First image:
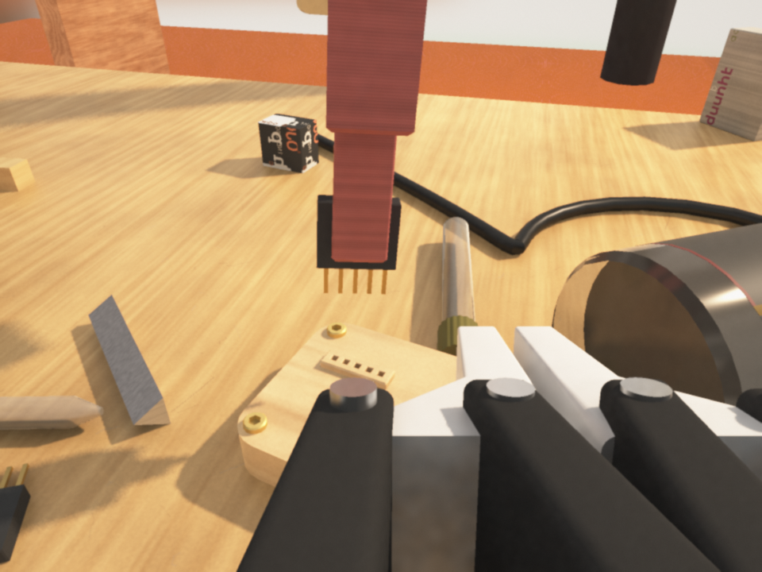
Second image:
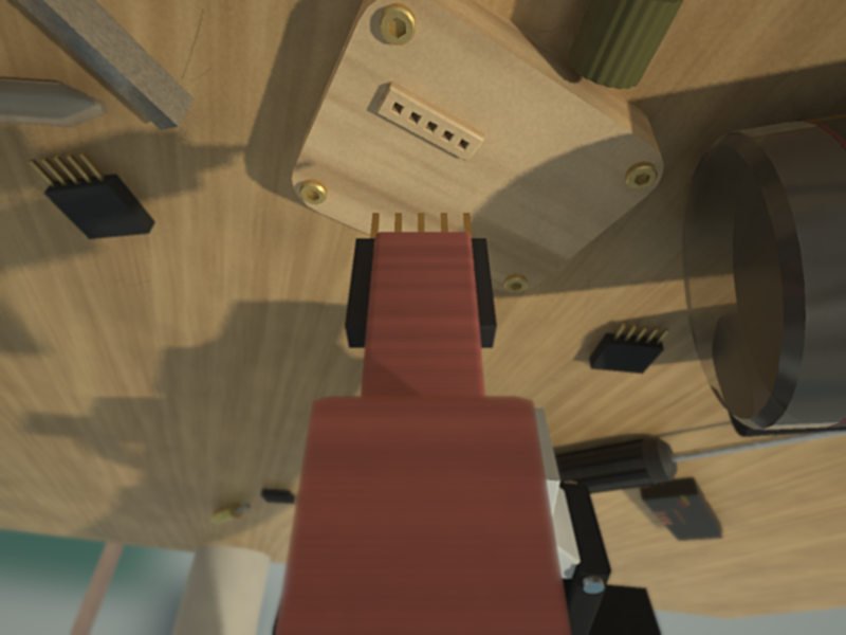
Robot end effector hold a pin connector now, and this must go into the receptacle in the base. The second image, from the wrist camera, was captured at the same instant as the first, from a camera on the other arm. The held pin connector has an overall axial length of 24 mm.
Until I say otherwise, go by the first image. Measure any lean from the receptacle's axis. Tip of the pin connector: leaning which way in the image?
Left
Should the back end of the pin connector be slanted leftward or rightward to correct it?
It should be slanted leftward.
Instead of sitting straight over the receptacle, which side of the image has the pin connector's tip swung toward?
Left
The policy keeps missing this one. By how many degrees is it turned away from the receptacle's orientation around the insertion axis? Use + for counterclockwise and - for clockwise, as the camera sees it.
30°
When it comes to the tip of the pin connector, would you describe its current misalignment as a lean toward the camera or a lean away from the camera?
Toward
